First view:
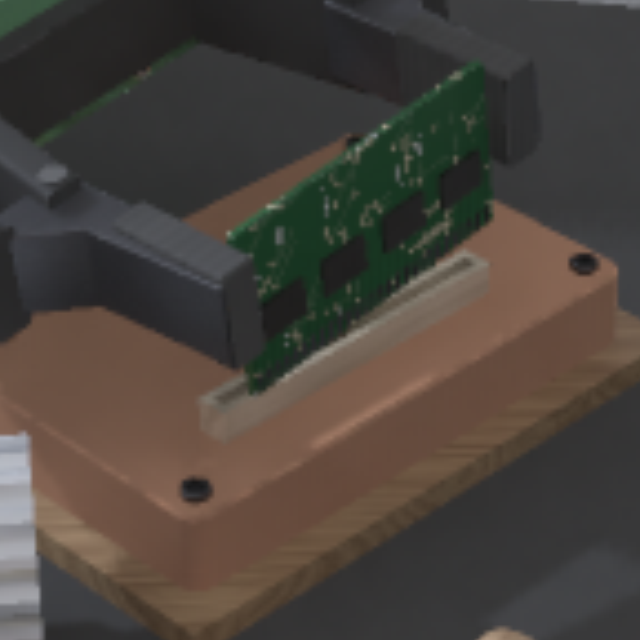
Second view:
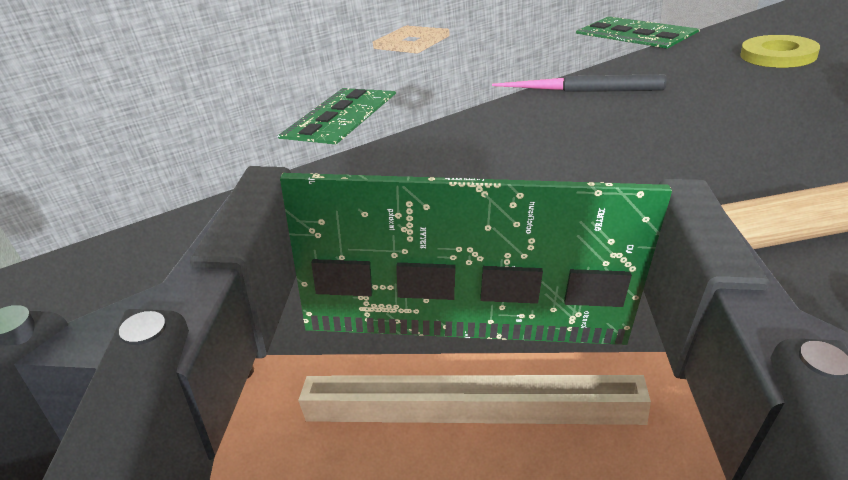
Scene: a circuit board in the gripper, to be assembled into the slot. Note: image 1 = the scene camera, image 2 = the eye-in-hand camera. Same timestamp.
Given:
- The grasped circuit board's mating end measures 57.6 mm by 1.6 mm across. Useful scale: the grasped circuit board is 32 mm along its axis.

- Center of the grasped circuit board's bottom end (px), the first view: (375, 304)
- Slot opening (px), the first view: (349, 328)
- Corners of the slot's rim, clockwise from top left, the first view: (213, 398), (465, 257), (476, 262), (224, 405)
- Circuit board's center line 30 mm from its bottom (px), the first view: (359, 156)
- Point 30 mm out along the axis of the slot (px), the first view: (349, 174)
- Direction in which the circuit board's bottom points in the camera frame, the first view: [0.08, 0.78, 0.62]
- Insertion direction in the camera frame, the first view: [-0.01, 0.83, 0.56]
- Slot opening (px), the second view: (467, 388)
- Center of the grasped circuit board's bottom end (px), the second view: (464, 335)
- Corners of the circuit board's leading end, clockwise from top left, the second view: (312, 325), (620, 338), (622, 345), (310, 331)
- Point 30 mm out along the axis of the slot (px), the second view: (451, 255)
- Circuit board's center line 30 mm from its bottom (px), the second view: (471, 193)
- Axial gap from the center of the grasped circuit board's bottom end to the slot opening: 7 mm
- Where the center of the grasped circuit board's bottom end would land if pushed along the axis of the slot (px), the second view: (467, 363)
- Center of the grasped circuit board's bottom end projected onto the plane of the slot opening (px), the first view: (375, 342)
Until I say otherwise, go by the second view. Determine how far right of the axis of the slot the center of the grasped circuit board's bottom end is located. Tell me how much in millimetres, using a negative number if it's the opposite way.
1
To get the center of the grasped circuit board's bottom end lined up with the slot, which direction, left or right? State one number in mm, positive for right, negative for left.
-1
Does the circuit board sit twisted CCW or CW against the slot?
It sits twisted 2° CCW.
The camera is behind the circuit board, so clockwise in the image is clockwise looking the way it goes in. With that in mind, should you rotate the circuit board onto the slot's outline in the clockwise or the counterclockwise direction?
Rotate it in the clockwise direction.
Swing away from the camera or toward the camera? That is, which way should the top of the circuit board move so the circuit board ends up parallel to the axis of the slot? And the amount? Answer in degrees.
Away, 1 deg
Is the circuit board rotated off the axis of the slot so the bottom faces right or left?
Left
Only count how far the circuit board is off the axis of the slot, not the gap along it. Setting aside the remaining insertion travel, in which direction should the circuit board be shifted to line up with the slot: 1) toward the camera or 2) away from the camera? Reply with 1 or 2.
1
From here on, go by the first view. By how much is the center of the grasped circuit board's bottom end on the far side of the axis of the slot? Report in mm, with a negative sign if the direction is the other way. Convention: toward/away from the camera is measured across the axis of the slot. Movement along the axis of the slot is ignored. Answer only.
-4
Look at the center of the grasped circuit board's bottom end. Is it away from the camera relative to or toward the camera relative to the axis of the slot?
Toward
